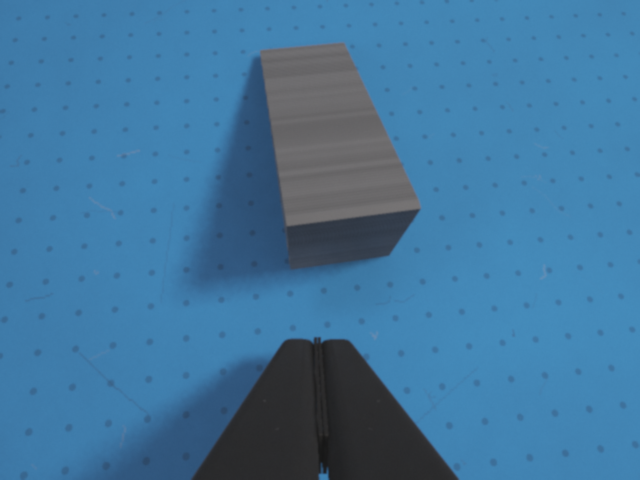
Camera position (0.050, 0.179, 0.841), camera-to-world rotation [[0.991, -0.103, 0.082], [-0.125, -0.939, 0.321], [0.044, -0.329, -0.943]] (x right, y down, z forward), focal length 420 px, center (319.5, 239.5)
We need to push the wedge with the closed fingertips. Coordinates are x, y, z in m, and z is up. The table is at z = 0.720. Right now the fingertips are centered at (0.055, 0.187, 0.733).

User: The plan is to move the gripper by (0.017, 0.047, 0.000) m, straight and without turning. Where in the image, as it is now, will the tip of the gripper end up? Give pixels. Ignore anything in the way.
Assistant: (356, 178)

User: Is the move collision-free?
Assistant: No

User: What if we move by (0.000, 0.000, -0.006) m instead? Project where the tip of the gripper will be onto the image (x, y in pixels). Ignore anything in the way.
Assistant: (316, 353)

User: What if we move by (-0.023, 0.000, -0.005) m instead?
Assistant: (228, 363)

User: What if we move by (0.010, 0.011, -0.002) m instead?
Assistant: (348, 305)

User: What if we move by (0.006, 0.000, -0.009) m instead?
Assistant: (337, 351)
